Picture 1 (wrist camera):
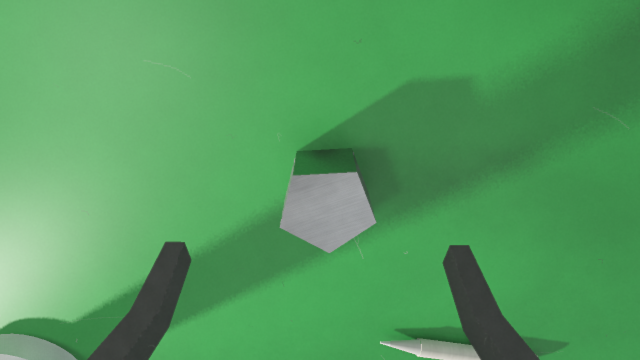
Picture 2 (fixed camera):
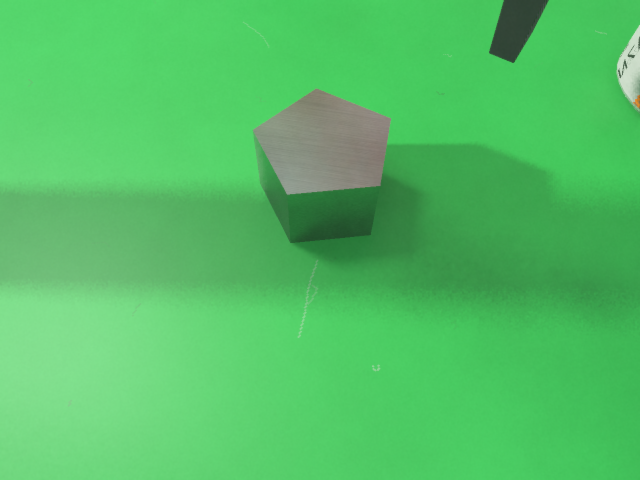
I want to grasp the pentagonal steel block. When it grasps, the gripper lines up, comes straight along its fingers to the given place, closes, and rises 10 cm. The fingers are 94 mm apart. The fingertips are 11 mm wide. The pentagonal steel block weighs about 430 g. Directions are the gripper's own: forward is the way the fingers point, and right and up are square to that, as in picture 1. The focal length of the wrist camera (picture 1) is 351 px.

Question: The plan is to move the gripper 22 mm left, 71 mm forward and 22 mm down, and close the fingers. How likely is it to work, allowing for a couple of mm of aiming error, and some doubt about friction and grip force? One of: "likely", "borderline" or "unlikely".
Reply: unlikely
